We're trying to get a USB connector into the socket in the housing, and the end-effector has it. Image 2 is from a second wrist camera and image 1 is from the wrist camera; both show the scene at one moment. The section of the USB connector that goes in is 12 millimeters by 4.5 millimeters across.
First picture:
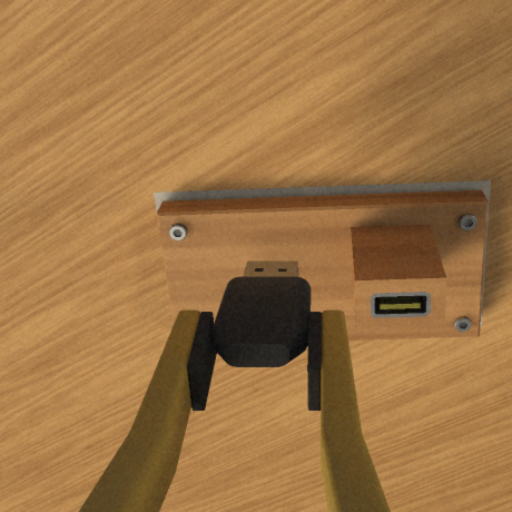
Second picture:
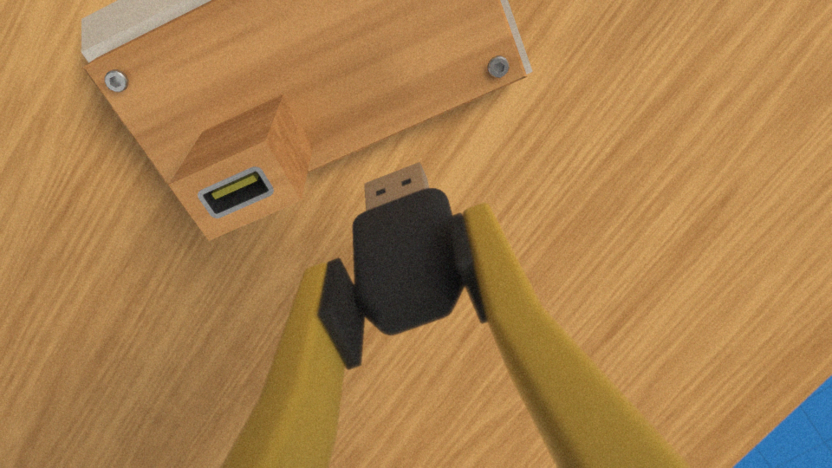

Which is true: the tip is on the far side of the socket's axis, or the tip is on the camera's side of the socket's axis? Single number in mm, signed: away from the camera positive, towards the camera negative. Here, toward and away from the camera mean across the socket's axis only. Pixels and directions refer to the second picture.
-9.2
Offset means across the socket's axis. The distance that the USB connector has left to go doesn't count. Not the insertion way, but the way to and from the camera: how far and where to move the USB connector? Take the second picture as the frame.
9.2 mm farther from the camera
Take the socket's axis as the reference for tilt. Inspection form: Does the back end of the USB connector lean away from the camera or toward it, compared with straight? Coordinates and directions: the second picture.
The back end leans 5° away from the camera.
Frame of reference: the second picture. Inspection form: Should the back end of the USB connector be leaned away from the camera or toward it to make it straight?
The back end should be leaned 5° toward the camera.
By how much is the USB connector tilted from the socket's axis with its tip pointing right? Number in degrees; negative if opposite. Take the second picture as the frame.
-4
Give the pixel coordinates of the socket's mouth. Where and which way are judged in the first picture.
[400, 304]
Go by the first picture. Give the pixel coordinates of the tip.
[273, 269]
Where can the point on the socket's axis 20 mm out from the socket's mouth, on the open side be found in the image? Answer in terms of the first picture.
[409, 355]
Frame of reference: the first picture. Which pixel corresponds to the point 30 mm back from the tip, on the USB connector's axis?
[261, 330]
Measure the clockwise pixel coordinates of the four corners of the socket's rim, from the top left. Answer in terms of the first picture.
[374, 296], [426, 295], [426, 312], [374, 314]
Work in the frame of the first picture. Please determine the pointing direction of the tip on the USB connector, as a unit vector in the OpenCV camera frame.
[0.00, -0.30, 0.95]
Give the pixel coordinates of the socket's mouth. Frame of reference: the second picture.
[235, 192]
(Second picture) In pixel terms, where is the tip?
[395, 181]
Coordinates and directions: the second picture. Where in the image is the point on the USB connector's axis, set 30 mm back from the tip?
[409, 276]
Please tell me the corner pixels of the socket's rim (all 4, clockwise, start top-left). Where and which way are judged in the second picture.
[201, 194], [256, 170], [269, 190], [215, 214]
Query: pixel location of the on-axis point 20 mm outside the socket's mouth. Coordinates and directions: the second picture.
[214, 244]
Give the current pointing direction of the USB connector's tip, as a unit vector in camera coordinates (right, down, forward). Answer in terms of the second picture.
[-0.10, -0.58, 0.81]
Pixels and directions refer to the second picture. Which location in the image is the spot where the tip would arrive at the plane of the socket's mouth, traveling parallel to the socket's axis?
[395, 180]
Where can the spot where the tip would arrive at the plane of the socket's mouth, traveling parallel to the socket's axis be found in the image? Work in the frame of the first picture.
[273, 268]
